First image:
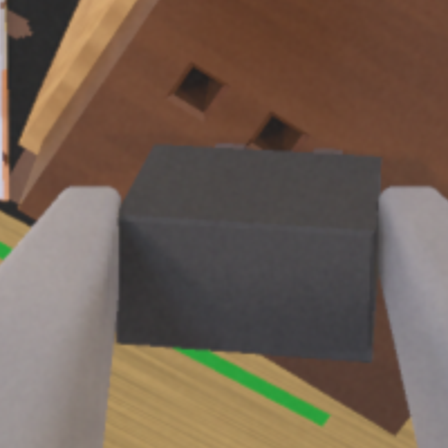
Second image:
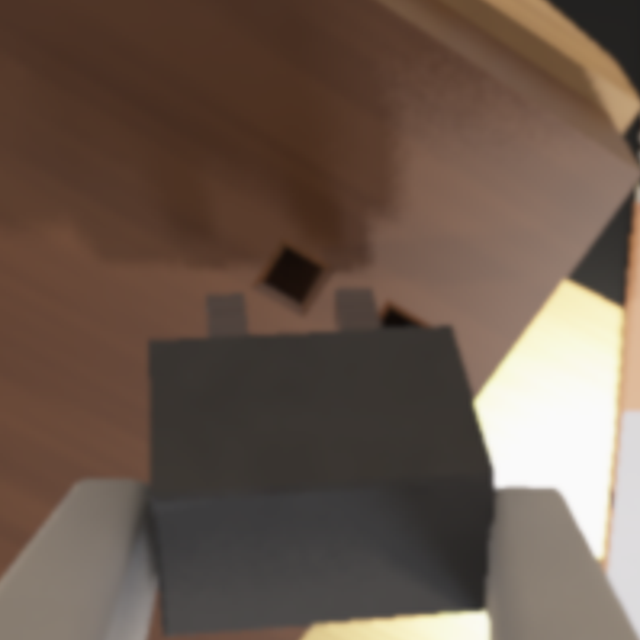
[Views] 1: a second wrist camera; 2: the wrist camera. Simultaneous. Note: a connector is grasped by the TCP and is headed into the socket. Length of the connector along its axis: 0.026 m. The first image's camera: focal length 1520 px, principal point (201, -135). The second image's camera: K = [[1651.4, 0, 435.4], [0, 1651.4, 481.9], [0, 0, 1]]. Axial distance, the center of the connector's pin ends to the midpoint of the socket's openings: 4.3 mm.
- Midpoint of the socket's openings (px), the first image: (237, 116)
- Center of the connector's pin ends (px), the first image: (279, 160)
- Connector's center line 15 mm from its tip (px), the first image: (260, 227)
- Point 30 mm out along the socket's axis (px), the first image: (221, 305)
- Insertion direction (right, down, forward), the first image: [0.06, -0.25, 0.97]
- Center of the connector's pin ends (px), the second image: (289, 307)
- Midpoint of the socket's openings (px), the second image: (345, 308)
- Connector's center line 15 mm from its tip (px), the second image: (309, 438)
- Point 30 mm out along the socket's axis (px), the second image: (354, 538)
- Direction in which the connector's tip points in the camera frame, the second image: [-0.14, -0.57, 0.81]
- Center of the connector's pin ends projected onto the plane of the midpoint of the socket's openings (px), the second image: (290, 282)
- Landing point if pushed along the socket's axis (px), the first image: (279, 138)
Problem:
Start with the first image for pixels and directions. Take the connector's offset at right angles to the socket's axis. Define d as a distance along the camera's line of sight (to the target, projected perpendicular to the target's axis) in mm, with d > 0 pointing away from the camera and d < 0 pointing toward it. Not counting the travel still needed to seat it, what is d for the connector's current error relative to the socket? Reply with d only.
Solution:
1.7
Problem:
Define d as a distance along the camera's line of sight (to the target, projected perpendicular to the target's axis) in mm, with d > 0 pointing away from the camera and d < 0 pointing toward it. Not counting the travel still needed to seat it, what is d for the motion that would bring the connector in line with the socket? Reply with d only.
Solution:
-1.7
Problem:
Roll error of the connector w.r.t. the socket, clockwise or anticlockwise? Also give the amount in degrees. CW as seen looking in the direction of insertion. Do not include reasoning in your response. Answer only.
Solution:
33 degrees anticlockwise
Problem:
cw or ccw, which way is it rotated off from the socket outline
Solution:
ccw
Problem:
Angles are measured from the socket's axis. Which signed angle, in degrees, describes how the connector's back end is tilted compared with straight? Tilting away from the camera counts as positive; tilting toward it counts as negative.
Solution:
-7°
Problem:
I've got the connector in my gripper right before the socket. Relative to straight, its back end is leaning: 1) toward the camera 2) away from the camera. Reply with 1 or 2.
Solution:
1
